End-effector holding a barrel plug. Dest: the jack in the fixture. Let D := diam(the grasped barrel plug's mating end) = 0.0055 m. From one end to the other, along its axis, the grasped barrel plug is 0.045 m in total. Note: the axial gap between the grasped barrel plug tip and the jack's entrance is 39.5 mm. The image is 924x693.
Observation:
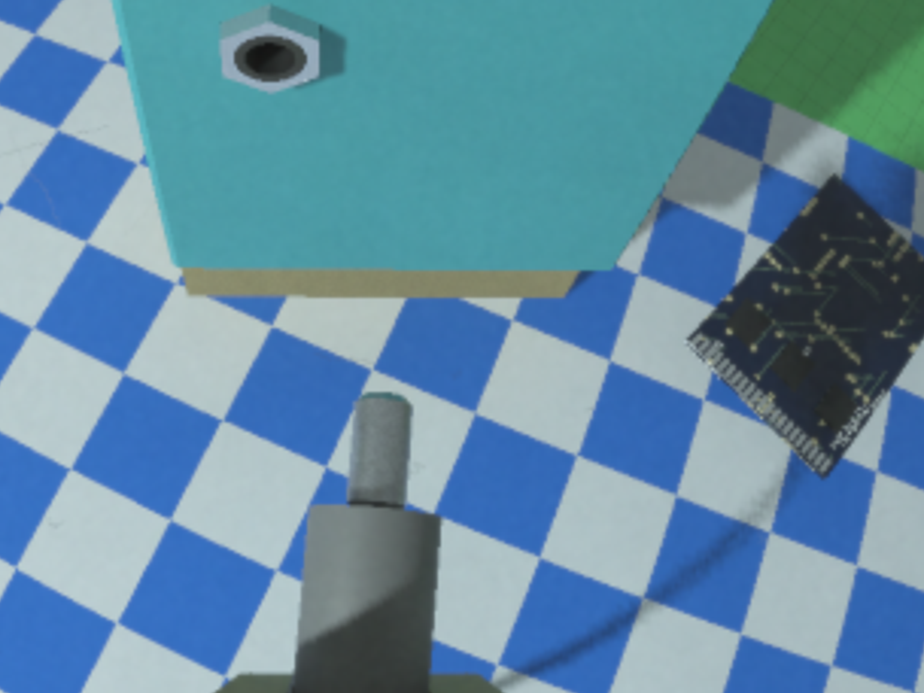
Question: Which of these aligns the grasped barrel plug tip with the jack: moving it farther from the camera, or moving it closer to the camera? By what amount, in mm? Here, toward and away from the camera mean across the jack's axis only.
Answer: Closer, 0.8 mm
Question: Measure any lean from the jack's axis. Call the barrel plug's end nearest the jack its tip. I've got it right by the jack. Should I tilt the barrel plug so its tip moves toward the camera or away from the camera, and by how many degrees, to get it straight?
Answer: Tip away from the camera, 7.5°
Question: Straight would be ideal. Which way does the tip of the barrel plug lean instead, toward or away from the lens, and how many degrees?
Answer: Toward the lens, 7.5°
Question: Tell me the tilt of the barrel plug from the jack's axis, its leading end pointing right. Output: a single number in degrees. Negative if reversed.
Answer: 5.7
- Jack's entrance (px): [270, 59]
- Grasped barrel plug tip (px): [384, 396]
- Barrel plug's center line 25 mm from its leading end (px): [362, 664]
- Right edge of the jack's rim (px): [295, 59]
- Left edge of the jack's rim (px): [244, 59]
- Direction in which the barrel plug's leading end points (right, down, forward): [0.08, -0.93, 0.35]
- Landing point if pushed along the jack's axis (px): [372, 63]
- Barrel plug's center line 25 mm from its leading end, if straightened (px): [393, 665]
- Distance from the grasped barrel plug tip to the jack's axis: 11.6 mm
